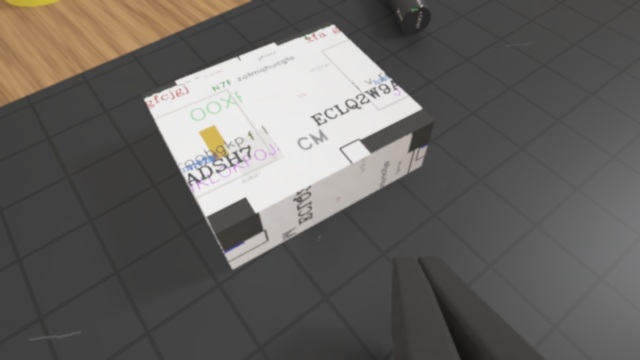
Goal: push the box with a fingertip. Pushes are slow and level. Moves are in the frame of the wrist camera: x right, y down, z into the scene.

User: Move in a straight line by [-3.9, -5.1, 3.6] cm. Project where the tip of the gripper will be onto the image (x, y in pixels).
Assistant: [293, 133]

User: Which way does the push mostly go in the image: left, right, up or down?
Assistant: up

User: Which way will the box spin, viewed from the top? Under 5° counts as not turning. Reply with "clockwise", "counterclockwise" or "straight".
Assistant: straight

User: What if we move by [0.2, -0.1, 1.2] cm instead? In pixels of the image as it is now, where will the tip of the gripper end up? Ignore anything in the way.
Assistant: [412, 278]

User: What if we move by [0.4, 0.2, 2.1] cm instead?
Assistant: [412, 280]

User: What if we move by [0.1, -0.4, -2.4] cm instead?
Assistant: [442, 302]

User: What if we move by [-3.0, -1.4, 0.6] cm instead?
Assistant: [314, 240]
